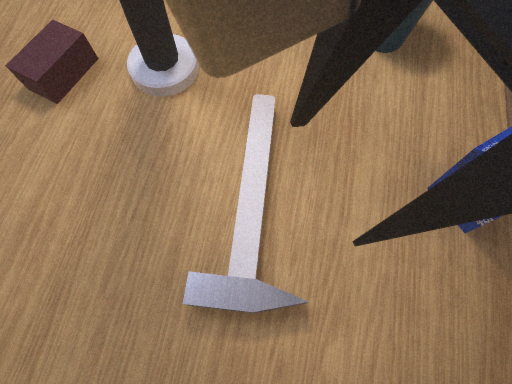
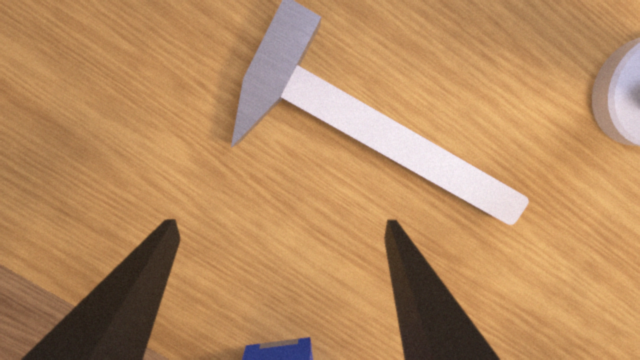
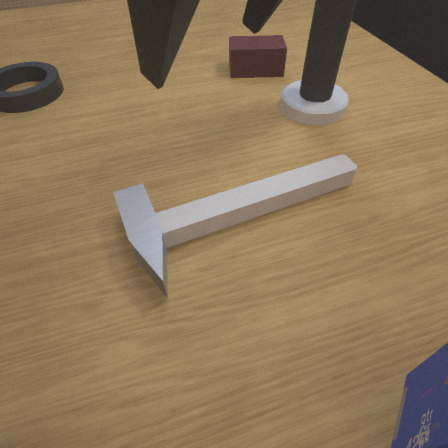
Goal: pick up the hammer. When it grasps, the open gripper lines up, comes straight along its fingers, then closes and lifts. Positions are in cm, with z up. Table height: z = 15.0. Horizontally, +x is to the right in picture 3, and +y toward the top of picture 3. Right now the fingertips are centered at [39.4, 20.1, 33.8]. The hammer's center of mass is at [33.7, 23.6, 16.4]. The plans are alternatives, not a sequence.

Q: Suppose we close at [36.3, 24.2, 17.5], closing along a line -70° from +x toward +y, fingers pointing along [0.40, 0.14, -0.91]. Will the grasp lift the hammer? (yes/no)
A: no

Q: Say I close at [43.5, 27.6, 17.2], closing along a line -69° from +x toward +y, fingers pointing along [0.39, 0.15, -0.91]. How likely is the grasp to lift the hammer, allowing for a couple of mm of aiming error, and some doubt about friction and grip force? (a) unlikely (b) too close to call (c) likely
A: a

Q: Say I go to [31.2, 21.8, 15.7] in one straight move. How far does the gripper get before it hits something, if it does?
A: About 18.1 cm
